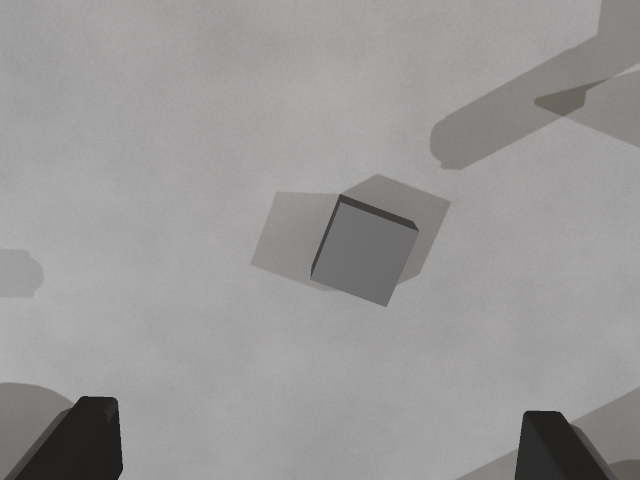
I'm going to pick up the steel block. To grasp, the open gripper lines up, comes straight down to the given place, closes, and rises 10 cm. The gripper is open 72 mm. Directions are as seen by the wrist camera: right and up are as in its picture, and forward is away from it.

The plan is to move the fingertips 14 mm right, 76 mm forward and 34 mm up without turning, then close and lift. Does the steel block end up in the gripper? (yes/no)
yes

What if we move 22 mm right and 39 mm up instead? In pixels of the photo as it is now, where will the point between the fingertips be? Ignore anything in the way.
(438, 224)

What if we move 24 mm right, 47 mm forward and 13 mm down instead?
(410, 426)

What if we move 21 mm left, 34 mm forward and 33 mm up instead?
(231, 255)

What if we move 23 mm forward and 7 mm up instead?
(319, 374)

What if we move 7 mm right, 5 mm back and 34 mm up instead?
(361, 254)
